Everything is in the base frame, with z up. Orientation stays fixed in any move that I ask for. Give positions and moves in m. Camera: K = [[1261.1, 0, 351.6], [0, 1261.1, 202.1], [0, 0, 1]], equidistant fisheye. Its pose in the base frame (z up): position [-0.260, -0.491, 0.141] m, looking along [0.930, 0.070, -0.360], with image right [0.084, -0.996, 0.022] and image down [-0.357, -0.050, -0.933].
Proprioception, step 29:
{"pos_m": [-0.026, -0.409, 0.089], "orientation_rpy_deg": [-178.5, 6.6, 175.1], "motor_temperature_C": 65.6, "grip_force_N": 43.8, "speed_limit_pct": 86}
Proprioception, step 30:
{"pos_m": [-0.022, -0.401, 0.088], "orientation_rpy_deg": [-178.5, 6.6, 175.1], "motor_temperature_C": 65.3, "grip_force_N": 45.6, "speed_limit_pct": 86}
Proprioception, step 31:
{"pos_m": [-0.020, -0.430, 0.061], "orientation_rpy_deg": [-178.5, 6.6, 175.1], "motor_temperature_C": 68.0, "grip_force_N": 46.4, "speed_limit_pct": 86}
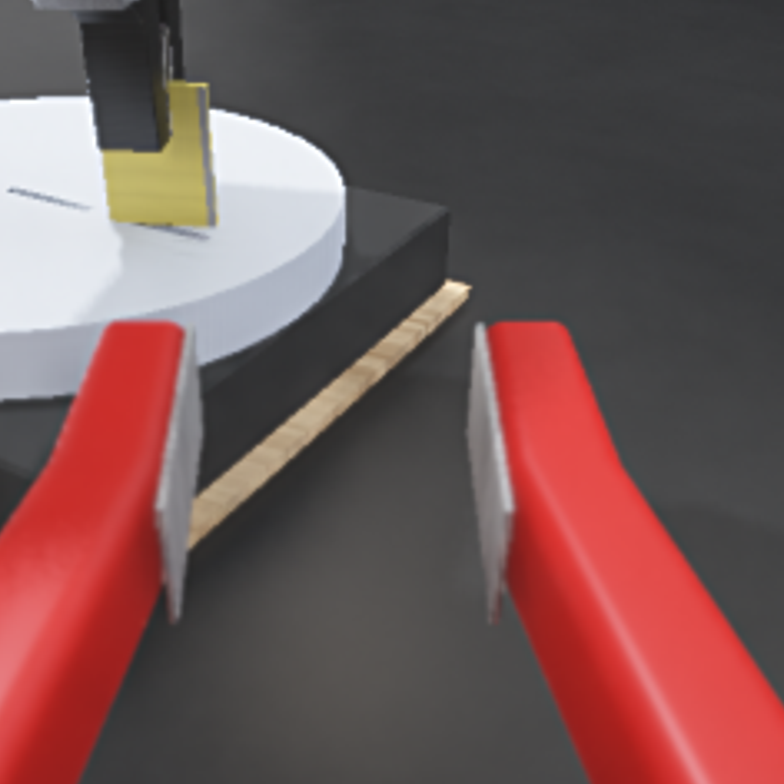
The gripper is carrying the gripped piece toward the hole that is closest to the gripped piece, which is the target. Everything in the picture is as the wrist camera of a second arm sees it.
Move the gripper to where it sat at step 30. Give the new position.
[-0.022, -0.401, 0.088]
